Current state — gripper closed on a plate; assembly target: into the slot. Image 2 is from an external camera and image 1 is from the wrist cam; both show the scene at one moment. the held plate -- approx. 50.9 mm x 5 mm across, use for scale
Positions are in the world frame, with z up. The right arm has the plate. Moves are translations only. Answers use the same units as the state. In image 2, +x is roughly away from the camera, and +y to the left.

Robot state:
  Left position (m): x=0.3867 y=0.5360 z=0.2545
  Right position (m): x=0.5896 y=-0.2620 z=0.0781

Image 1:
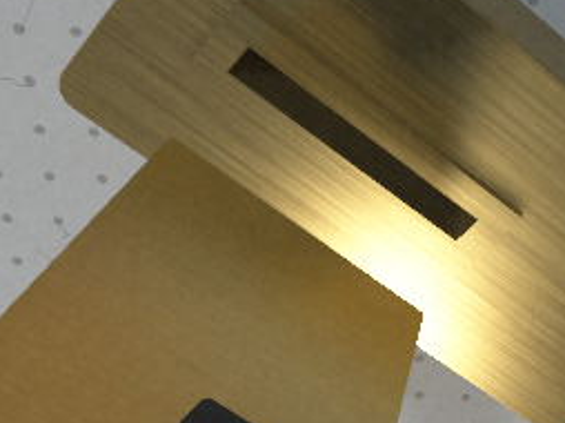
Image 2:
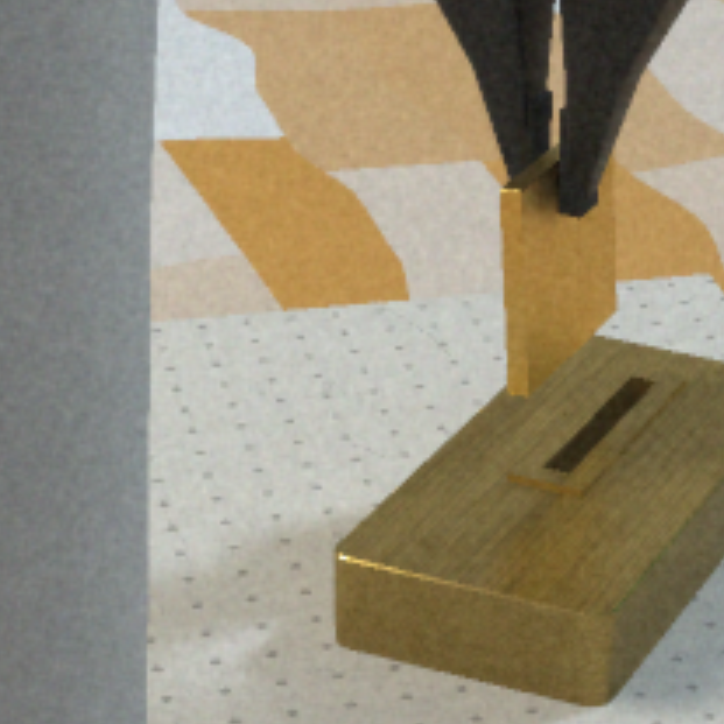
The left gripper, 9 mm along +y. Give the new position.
x=0.3867 y=0.5450 z=0.2545
